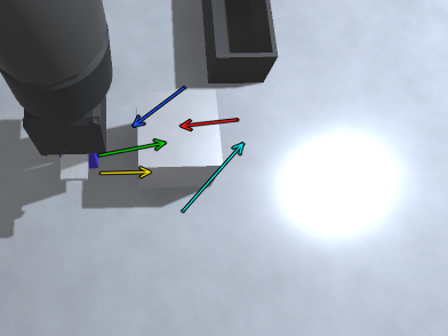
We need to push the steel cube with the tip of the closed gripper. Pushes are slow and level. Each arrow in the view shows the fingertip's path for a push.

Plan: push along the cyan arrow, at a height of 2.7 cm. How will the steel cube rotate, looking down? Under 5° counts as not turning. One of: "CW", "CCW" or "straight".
CCW
